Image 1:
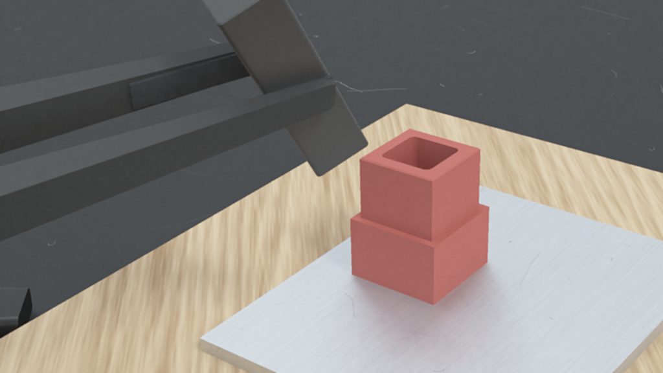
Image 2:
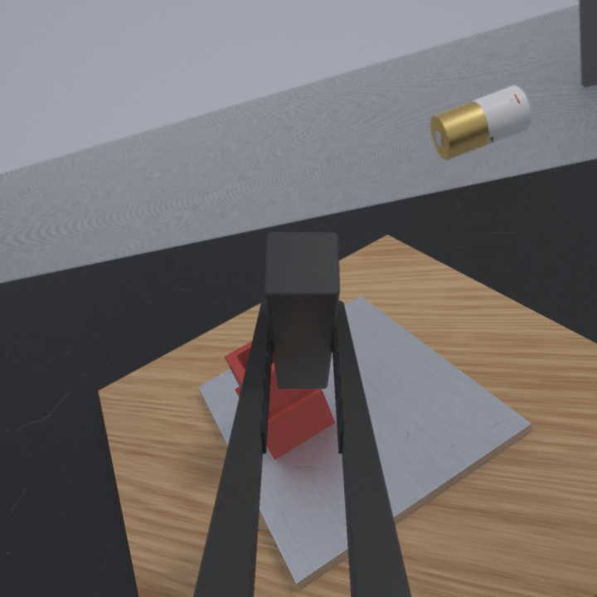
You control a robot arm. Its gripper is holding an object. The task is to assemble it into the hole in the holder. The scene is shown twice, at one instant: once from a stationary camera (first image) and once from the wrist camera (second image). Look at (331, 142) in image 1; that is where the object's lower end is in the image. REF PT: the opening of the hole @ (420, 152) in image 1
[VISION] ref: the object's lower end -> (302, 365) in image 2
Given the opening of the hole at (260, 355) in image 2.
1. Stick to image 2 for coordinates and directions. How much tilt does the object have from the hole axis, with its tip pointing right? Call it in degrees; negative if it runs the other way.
-6
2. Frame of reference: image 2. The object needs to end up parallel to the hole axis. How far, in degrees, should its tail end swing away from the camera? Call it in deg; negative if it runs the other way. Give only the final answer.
33
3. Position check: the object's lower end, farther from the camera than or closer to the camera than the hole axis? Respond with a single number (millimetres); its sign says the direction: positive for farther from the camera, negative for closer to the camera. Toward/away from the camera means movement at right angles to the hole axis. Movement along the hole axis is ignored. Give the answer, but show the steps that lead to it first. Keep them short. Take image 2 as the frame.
Image 2: tip at (302, 365), hole at (260, 355)
Image 1: tip at (331, 142), hole at (420, 152)
Let g be the gap along the axis, d the offset away from image 2's camera, and s the offset to the right in image 2
s ≈ 10.6 mm
In image 2 it looks -7.3 mm out along the axis: 0.81 g + 0.58 d - 0.02 s = -7.3
In image 1 it looks -20.0 mm across the axis (right is positive): 0.68 d + 0.73 s = -20.0
Solving: g = 20.5 mm, d = -40.8 mm
=> -40.8
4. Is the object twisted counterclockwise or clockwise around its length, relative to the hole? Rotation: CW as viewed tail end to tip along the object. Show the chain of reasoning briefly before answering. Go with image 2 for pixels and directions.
Across its tip, its midline runs from (277, 365) to (327, 365)
Matched to the hole, that would run from (280, 377) to (323, 353)
So it's rolled about 31° clockwise
=> Clockwise
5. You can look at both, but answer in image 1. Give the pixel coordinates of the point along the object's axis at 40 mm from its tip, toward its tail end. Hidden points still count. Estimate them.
(263, 31)
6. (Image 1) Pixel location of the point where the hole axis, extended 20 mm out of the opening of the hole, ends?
(420, 80)
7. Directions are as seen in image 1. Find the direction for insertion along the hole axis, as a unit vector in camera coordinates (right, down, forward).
[0.03, 0.89, 0.46]
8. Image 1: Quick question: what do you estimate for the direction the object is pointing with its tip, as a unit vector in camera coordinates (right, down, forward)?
[0.34, 0.53, 0.78]
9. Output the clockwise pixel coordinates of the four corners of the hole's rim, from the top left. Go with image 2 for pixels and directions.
(235, 355), (271, 335), (287, 355), (249, 376)
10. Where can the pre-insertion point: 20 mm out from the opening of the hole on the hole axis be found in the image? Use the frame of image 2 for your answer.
(240, 311)
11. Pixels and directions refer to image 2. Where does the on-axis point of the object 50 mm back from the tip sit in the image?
(302, 273)
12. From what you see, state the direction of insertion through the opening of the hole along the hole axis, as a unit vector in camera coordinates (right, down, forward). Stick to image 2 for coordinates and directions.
[0.30, 0.80, 0.52]
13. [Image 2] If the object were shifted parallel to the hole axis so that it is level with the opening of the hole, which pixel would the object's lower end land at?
(323, 415)
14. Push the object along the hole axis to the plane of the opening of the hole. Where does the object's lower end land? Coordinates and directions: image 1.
(334, 221)
